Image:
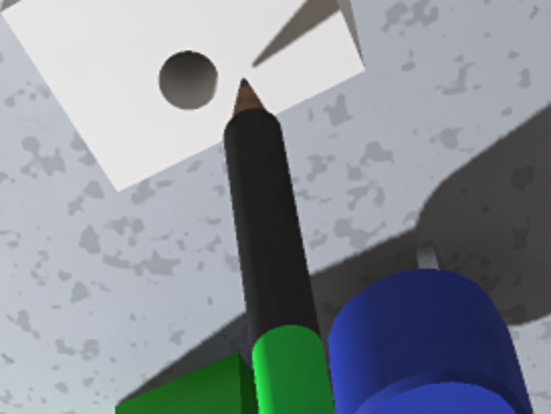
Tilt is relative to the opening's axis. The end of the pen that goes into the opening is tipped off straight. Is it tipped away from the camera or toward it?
toward
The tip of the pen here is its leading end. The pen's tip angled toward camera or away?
toward
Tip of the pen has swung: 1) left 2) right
1
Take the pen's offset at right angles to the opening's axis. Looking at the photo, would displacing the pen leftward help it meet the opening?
Yes
